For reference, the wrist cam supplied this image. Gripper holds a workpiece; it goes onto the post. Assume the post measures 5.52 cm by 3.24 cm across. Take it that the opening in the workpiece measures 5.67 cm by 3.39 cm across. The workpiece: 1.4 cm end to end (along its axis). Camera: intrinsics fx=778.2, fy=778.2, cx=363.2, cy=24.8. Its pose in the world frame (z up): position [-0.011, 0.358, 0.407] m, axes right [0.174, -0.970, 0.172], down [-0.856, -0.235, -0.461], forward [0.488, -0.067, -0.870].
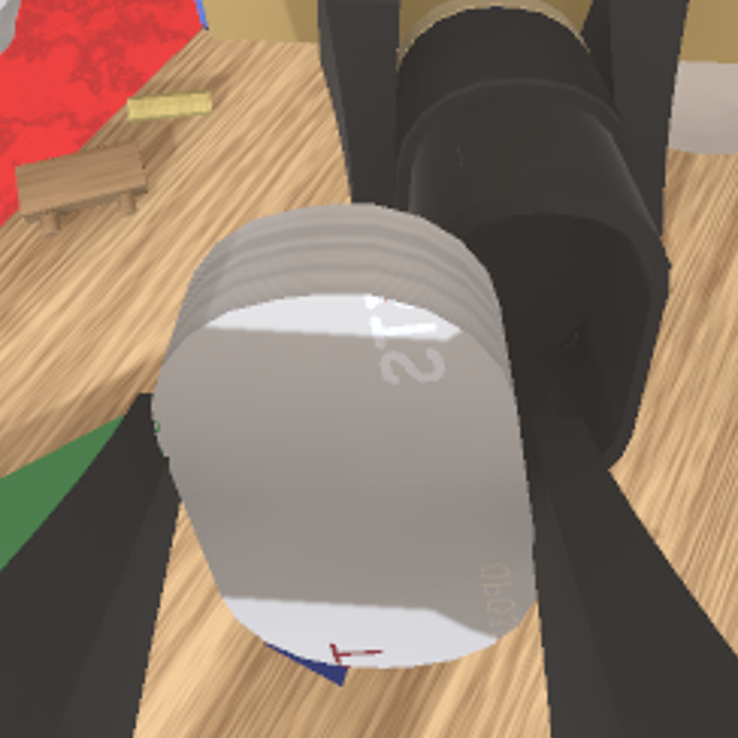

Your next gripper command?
Roll the workpiece 12 deg clockwise, as seen from its rear end. Move the workpiece 22.2 mm right and 3.1 mm to the far side. Then guide it straight on.

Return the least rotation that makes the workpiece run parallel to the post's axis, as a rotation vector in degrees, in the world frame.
[0, 0, 0]

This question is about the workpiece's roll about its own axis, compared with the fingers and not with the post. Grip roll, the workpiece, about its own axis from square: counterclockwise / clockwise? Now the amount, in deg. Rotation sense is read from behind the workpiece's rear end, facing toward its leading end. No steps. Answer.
Counterclockwise, 12 deg

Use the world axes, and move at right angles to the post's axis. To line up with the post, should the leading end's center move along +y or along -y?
-y

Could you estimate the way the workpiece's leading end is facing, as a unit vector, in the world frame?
[0.80, 0.00, -0.60]

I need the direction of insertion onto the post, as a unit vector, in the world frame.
[0.80, 0.00, -0.60]

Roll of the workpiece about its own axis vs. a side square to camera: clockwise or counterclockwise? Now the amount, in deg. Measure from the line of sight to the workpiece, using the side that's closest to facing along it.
Counterclockwise, 12 deg

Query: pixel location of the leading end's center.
(360, 399)

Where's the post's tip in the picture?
(529, 360)

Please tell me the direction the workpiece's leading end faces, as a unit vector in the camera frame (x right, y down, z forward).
[0.04, -0.41, 0.91]

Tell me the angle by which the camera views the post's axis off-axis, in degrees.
48 deg

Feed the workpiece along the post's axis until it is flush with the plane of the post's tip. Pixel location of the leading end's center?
(362, 351)

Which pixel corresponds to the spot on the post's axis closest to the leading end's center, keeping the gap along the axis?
(539, 409)
